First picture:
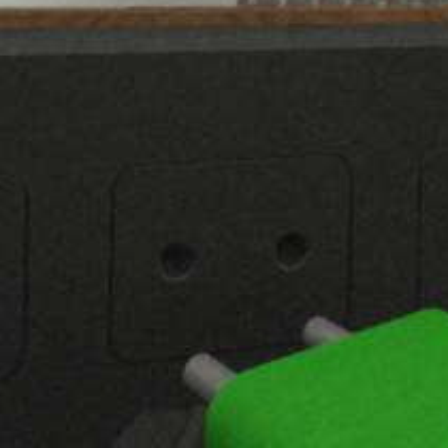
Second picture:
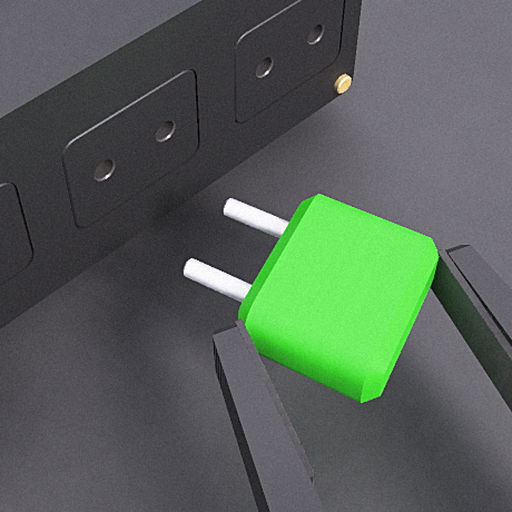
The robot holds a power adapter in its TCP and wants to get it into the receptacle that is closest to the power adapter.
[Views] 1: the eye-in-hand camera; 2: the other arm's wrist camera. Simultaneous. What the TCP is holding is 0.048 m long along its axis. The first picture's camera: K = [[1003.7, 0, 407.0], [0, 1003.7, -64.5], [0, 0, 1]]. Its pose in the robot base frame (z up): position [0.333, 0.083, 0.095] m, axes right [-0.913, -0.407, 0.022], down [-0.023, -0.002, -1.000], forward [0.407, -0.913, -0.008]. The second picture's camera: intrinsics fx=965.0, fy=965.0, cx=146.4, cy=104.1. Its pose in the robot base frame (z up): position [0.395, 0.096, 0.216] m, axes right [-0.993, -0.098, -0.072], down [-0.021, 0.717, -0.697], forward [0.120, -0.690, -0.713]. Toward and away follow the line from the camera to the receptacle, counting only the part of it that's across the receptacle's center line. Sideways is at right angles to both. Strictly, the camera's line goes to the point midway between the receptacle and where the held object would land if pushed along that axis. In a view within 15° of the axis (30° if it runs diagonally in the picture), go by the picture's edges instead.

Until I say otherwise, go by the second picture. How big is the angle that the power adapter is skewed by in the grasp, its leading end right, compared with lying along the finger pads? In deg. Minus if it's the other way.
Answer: -41
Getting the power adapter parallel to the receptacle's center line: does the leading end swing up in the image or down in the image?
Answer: up
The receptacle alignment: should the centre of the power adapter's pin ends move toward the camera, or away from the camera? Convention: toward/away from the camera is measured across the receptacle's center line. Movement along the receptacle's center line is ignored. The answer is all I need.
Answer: toward
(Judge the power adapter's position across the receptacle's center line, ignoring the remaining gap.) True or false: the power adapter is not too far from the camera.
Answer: False
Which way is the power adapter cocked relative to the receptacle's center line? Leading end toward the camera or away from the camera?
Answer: toward
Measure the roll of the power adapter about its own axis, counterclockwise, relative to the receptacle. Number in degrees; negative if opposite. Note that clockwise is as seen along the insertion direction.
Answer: +1
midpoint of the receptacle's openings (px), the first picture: (235, 256)
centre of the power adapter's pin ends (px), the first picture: (257, 349)
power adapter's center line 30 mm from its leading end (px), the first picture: (396, 437)
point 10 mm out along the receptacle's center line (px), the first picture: (247, 276)
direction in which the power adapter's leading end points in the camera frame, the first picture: [-0.65, -0.03, 0.76]
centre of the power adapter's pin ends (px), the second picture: (206, 235)
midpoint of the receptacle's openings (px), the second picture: (135, 150)
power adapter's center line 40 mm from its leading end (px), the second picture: (372, 307)
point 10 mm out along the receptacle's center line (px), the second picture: (161, 173)
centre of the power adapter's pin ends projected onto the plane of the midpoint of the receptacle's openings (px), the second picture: (130, 164)
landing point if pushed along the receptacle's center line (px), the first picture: (222, 279)
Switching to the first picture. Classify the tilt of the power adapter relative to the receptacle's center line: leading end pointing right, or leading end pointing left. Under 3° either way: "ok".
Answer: left
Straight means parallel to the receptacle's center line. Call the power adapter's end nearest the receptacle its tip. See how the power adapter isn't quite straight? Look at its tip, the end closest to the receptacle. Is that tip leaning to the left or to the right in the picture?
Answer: Left
